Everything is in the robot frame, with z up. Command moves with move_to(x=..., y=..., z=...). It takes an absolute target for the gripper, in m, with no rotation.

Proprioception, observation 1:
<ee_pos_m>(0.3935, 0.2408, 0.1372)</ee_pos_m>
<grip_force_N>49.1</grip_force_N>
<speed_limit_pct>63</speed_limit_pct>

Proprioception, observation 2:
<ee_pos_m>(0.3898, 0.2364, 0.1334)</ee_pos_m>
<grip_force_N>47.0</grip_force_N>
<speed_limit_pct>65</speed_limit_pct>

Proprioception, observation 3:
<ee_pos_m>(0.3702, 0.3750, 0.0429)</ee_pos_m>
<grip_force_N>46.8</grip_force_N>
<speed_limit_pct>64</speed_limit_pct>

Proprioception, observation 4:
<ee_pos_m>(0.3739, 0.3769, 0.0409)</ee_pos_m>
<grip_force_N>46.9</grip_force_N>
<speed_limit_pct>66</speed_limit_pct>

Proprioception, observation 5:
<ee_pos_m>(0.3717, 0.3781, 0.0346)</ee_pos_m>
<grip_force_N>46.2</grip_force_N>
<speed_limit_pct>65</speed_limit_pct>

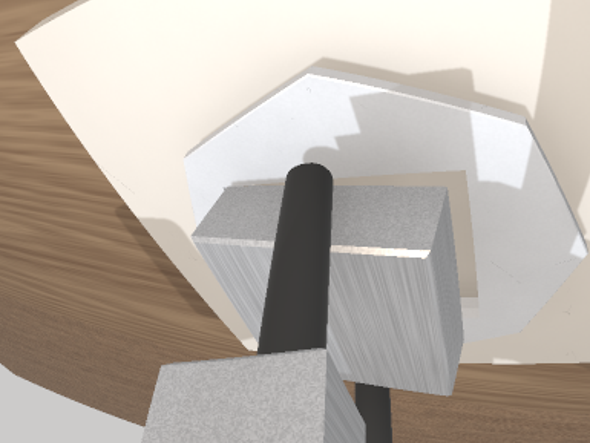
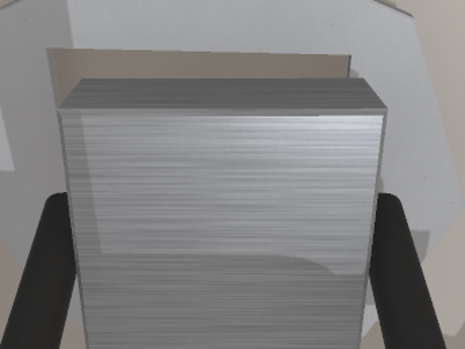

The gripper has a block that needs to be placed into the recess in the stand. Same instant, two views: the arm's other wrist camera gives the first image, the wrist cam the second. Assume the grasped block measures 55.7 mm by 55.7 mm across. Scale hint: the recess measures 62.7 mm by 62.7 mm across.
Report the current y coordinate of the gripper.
0.3781
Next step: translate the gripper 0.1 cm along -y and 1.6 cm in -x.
move_to(x=0.3557, y=0.3771, z=0.0346)
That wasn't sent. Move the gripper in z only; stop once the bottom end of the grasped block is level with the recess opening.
move_to(x=0.3717, y=0.3781, z=0.0277)
